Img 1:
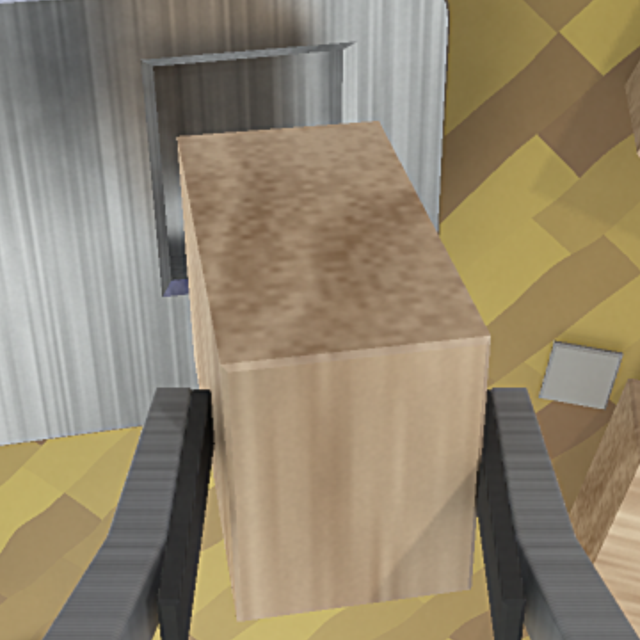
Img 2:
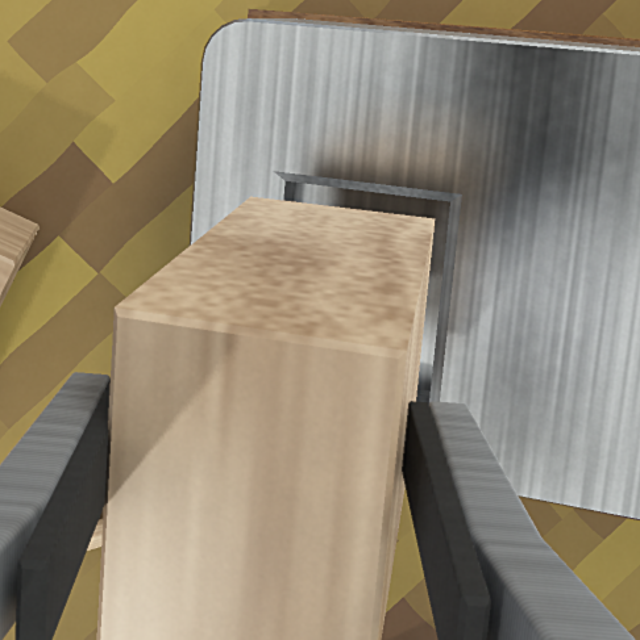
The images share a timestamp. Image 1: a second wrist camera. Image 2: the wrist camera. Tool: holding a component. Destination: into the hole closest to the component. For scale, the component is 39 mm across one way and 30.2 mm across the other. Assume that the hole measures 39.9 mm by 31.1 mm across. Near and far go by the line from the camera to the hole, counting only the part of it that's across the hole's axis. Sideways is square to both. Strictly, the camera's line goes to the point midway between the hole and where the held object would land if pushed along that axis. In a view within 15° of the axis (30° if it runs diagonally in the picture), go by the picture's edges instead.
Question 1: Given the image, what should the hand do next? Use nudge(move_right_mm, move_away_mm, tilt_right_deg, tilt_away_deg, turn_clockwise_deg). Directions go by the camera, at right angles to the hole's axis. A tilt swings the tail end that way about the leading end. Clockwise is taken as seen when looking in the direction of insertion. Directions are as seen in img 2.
nudge(1.3, 1.5, -2, 1, 0)
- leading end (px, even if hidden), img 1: (282, 241)
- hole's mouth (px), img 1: (255, 174)
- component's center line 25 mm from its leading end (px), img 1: (308, 327)
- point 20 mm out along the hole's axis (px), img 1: (278, 230)
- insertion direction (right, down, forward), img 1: [-0.23, -0.53, 0.81]
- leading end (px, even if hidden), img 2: (331, 321)
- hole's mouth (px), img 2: (354, 297)
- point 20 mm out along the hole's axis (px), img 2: (333, 332)
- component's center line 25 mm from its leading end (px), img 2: (304, 378)
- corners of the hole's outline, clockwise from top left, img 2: (282, 182), (449, 203), (427, 413), (266, 384)
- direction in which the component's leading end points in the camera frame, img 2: [0.20, -0.13, 0.97]
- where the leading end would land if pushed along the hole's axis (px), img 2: (352, 287)
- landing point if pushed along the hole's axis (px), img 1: (259, 184)

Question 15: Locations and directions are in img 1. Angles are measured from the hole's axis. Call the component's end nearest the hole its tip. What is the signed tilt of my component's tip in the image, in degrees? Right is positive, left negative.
2.3°

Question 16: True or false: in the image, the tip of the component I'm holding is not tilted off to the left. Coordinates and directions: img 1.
True

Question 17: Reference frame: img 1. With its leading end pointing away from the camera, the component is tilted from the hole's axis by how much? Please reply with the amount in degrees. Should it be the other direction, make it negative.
0.9

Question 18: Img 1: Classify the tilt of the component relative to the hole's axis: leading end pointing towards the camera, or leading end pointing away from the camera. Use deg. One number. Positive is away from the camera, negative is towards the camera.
0.9
